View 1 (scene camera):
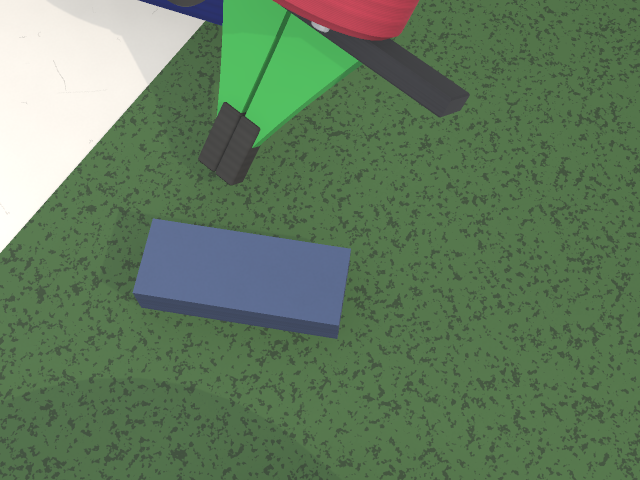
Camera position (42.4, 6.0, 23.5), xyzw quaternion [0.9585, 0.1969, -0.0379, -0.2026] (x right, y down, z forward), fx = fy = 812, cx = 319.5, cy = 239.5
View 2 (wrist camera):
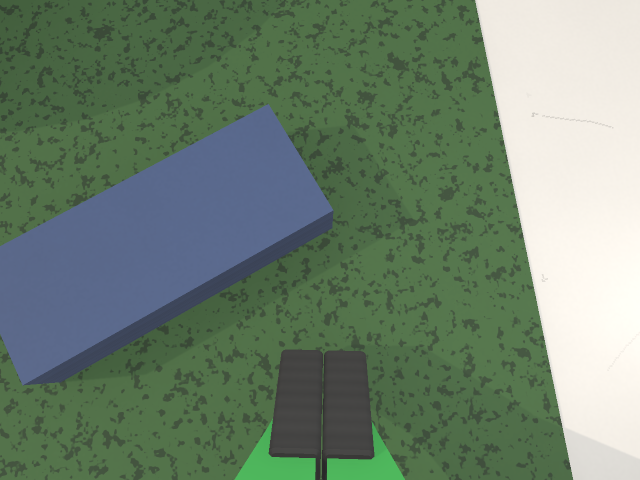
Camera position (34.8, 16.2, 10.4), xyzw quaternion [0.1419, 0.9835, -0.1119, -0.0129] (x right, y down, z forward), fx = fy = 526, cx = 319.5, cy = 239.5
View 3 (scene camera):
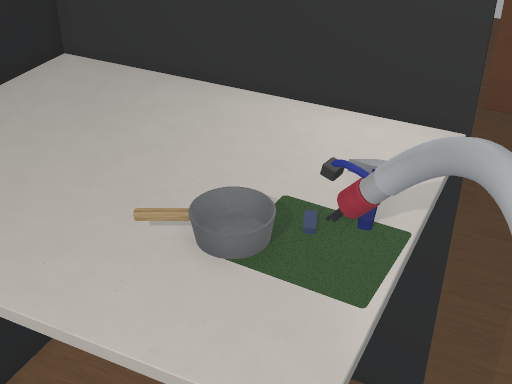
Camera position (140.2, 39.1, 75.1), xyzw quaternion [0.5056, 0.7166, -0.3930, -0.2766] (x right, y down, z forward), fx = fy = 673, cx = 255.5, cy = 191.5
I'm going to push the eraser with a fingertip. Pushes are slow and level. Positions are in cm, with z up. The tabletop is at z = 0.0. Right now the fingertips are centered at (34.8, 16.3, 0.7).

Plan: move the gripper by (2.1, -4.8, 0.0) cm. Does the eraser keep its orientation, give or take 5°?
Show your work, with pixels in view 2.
The push goes from (323, 364) to (151, 155).
In view 2, it goes mostly up.
The center of mass is at (163, 244).
The push's line passes right of the center of mass.
Pushing up, right of the center of mass, turns it counterclockwise.
Answer: No.
